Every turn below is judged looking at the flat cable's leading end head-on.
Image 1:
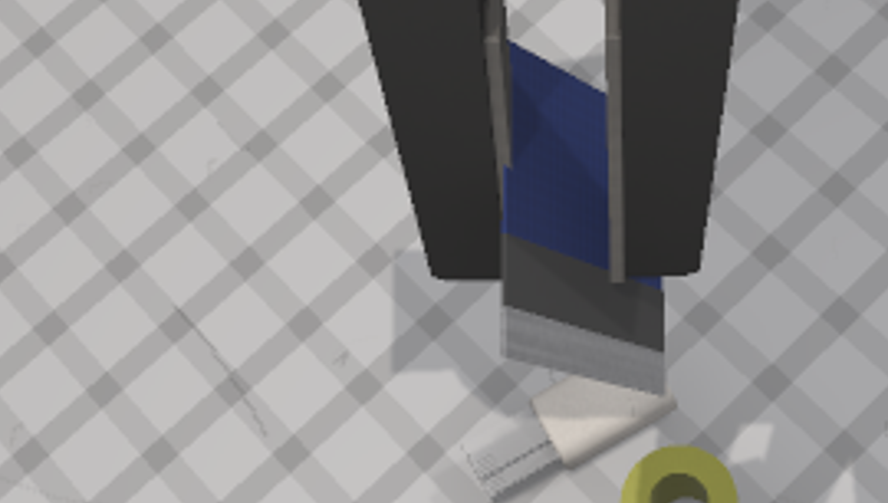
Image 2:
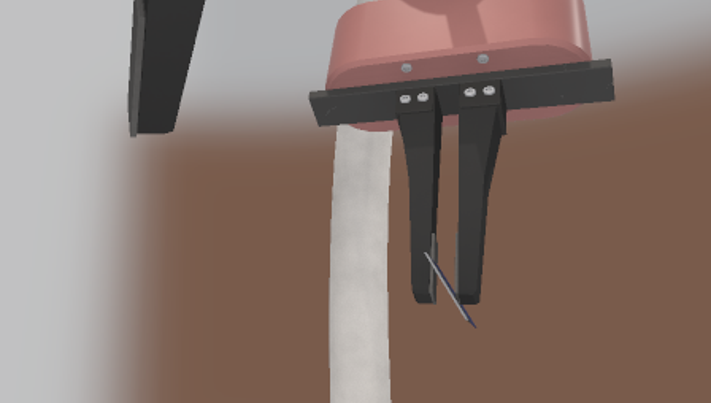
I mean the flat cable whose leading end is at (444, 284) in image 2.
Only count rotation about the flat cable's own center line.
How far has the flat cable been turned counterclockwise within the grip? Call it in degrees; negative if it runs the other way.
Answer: 28
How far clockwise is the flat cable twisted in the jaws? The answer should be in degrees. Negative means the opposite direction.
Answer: -28
